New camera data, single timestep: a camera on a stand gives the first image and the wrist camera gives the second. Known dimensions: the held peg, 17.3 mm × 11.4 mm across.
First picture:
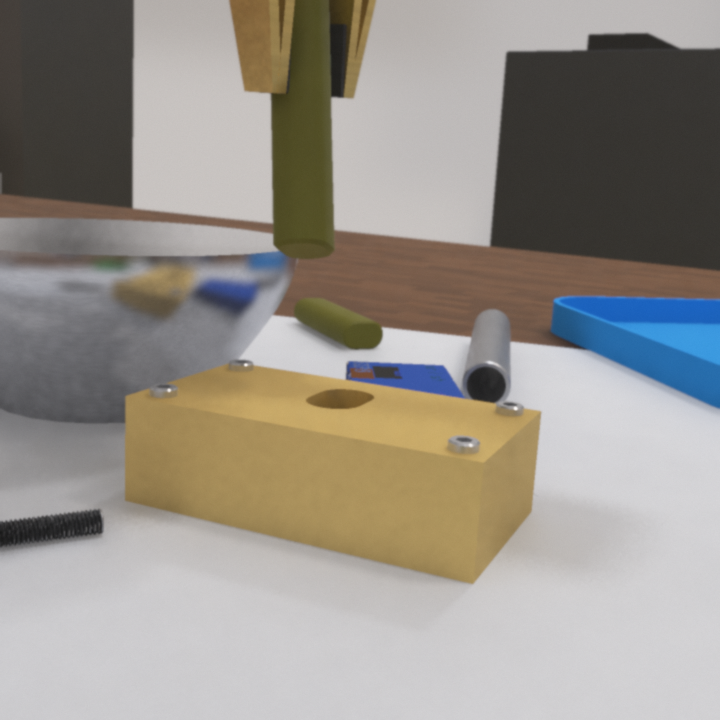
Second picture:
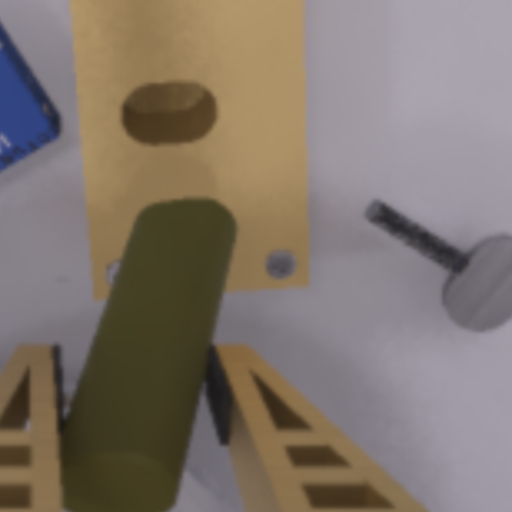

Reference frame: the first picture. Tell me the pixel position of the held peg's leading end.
(304, 251)
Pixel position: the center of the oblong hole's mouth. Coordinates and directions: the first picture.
(340, 398)
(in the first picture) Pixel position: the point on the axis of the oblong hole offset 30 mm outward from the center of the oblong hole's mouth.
(348, 258)
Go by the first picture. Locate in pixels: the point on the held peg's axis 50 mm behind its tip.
(300, 23)
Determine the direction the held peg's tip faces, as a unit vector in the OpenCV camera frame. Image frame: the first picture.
[0.03, 0.99, -0.10]
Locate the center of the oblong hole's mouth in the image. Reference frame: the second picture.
(169, 113)
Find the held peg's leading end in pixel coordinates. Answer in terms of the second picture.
(185, 225)
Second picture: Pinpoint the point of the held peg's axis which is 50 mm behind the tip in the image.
(124, 437)
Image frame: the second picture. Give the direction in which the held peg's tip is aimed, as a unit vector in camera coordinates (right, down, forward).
[0.27, -0.50, 0.82]
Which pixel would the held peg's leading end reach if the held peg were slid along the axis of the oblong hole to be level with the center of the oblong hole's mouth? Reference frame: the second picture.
(173, 164)
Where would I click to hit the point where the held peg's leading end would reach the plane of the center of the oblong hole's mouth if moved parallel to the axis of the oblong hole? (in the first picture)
(298, 391)
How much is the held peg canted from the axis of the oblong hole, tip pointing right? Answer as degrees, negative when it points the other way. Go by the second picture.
+16
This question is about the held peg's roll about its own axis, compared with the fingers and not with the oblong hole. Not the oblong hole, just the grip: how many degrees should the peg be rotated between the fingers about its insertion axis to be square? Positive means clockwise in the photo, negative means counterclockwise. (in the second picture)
20°
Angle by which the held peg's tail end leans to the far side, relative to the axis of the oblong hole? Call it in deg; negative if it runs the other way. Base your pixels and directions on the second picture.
+10
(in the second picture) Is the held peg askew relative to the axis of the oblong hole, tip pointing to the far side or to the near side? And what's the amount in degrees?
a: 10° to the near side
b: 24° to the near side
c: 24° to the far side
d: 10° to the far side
a
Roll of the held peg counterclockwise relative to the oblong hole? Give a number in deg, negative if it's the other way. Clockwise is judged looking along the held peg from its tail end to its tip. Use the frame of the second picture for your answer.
+12
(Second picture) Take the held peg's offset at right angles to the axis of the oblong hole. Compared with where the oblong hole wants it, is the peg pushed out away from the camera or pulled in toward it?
Pushed out
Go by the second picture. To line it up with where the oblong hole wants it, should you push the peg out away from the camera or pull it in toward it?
Pull in
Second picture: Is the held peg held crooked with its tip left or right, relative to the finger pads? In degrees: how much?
Right, 16°
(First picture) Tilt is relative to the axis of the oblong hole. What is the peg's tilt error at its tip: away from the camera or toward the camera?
The tip is off by 18° toward the camera.
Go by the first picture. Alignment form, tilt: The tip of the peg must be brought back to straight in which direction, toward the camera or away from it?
The tip must be brought back 18° away from the camera.
